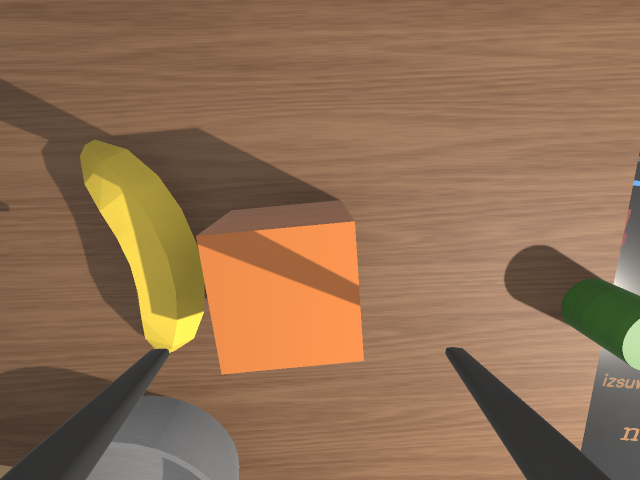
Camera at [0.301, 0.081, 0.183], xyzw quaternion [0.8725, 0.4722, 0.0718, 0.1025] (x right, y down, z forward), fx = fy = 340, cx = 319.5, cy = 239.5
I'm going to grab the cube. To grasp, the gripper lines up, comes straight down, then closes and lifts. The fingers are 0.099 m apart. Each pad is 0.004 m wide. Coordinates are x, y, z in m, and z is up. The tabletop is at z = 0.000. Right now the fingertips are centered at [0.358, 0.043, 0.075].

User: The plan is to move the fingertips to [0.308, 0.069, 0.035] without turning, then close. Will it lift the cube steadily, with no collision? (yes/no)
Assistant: no

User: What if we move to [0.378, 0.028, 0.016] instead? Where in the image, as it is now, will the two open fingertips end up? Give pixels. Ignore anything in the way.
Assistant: [214, 331] and [396, 331]

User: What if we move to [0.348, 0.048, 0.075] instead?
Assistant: [159, 323] and [442, 322]

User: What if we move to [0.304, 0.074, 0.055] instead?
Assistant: [163, 169] and [431, 172]

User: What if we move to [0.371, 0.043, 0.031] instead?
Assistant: [222, 321] and [423, 321]

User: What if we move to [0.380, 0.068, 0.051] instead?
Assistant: [269, 328] and [496, 328]

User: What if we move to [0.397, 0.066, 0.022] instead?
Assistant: [291, 328] and [478, 328]

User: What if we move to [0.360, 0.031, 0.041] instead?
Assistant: [180, 326] and [397, 326]
